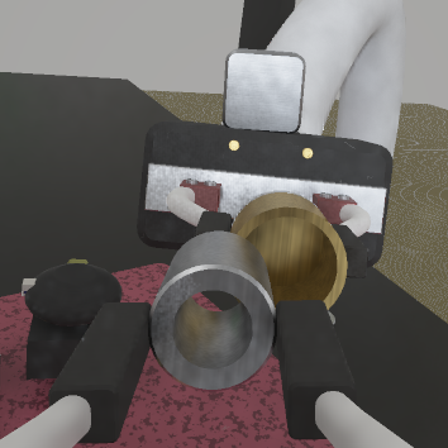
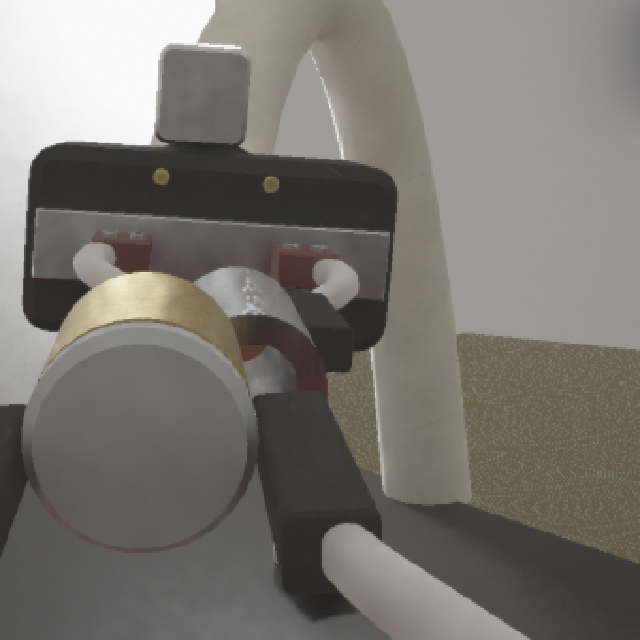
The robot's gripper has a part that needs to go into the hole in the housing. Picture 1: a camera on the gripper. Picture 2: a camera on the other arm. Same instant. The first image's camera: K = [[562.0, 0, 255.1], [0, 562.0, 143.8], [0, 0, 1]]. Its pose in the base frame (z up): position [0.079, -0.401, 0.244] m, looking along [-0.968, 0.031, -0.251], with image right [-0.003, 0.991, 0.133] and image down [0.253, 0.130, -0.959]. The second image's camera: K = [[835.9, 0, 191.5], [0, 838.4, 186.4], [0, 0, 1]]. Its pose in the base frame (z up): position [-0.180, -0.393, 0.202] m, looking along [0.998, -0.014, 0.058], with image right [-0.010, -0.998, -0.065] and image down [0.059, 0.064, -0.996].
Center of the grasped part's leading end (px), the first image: (218, 281)
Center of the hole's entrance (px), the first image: (287, 266)
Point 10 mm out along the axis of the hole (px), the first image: (290, 279)
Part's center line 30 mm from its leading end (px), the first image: (213, 327)
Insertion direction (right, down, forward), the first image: [-0.02, -0.06, 1.00]
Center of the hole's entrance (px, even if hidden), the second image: (147, 363)
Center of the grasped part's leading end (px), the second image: (251, 388)
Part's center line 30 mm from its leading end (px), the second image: (235, 328)
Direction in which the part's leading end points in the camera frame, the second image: [0.03, 0.15, -0.99]
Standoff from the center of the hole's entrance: 0 mm
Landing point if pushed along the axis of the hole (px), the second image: (251, 389)
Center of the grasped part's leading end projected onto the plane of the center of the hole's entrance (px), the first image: (218, 280)
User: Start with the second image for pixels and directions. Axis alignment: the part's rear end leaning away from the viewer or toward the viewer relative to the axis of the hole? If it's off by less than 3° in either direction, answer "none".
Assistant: none
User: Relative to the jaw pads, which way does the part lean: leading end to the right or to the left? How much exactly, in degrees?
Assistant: Right, 1°
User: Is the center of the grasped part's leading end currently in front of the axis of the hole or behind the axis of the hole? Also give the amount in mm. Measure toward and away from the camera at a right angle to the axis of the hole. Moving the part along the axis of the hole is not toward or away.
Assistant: Behind, 6 mm
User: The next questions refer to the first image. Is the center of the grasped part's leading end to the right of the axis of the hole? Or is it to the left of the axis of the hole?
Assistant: Left
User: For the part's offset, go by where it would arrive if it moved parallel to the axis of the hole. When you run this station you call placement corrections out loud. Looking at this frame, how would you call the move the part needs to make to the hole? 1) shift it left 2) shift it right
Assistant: 2
